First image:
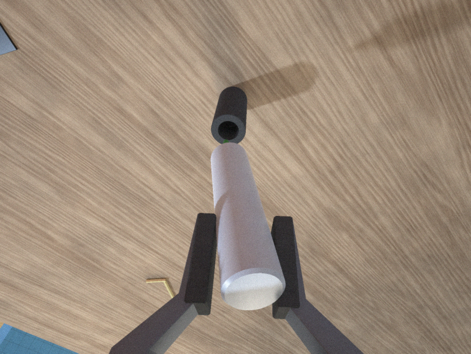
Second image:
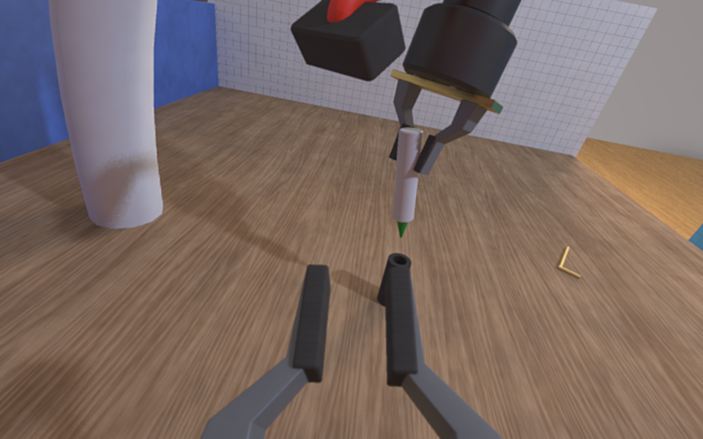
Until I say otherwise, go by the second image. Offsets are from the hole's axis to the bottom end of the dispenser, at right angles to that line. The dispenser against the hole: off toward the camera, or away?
toward the camera
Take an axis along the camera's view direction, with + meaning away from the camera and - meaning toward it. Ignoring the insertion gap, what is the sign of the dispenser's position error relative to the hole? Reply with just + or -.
-
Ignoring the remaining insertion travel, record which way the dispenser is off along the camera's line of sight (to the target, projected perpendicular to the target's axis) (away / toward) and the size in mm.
Toward, 7.0 mm
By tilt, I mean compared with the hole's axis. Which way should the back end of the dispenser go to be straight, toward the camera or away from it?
Toward the camera, by 2°.
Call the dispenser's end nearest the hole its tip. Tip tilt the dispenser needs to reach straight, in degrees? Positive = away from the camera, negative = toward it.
+2°
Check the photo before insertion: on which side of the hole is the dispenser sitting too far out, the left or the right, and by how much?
The left, 5.3 mm
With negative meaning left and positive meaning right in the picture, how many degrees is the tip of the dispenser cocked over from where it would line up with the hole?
10°
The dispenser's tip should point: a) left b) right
a
